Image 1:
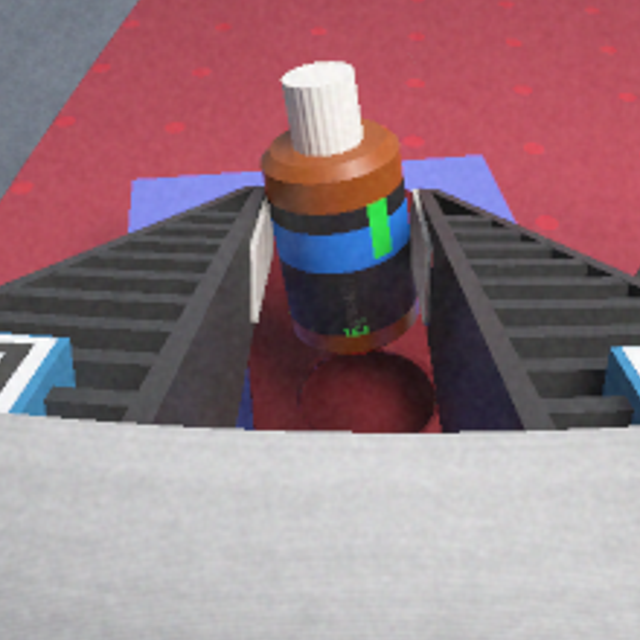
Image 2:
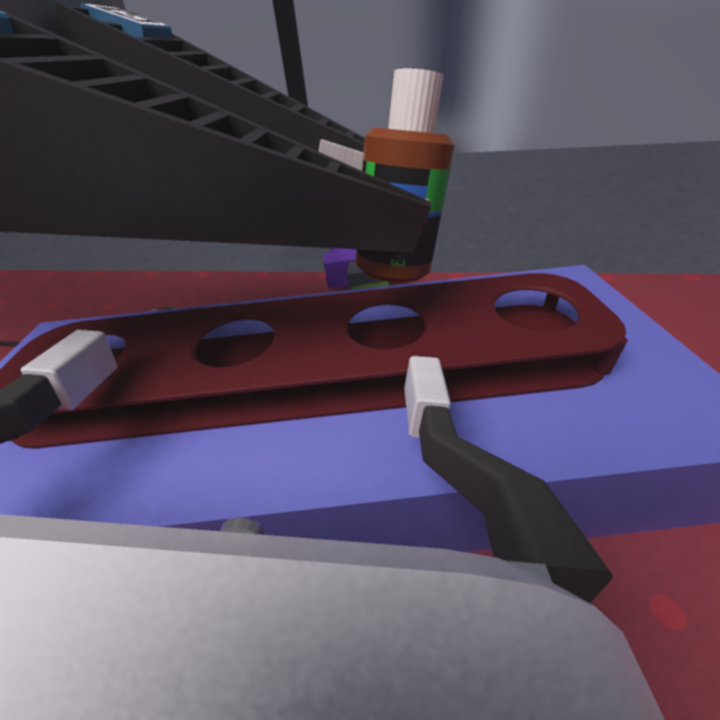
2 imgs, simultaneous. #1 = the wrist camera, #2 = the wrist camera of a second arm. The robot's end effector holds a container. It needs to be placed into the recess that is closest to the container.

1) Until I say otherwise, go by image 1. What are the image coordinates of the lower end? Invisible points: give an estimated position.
[356, 321]
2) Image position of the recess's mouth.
[368, 393]
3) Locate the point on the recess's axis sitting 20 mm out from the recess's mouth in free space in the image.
[372, 323]
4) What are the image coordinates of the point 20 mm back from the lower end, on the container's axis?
[342, 231]
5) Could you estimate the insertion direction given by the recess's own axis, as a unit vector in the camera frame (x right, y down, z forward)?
[-0.02, 0.84, 0.54]
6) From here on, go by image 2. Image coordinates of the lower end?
[391, 271]
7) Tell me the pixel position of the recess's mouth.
[385, 322]
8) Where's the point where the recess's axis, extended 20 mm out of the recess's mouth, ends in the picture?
[384, 269]
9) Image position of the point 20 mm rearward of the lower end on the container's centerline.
[401, 204]
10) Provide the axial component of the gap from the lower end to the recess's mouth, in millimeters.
18.1
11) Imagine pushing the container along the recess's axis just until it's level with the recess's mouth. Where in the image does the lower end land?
[392, 317]
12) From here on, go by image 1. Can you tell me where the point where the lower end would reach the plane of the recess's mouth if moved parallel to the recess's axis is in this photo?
[354, 384]
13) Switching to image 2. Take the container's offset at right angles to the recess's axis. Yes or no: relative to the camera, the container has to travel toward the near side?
Yes
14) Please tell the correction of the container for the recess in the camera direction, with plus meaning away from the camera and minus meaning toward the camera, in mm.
-2.8 mm
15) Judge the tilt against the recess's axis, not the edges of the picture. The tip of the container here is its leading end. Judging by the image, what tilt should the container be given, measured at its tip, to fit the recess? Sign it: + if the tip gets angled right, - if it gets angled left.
8.6°
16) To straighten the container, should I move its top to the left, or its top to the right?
Top to the left
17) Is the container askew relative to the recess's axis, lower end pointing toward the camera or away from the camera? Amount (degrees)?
8.6° toward
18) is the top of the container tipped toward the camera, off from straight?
no
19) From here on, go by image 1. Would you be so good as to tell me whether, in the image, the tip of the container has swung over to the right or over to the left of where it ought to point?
It has swung 9.1° over to the right.
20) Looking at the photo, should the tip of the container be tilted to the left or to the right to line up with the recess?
To the left.
